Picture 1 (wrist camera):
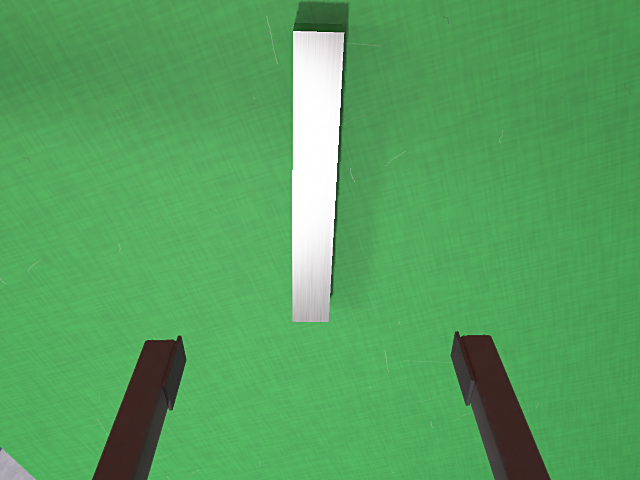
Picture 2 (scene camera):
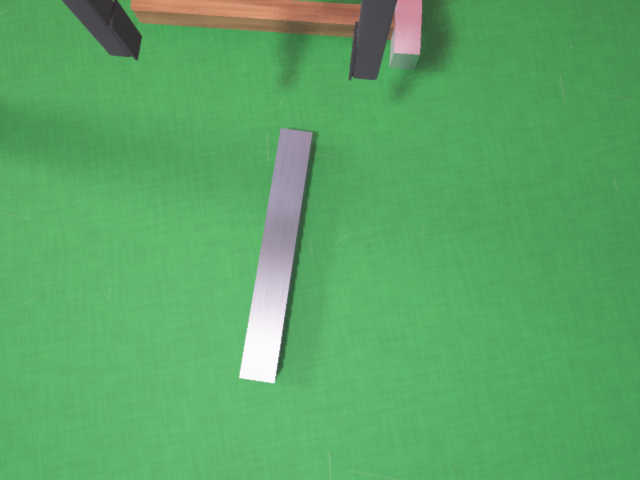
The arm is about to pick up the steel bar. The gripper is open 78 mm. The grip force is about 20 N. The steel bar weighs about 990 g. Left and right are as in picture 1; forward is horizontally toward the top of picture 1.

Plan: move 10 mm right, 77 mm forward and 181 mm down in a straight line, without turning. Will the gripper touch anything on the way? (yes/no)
no
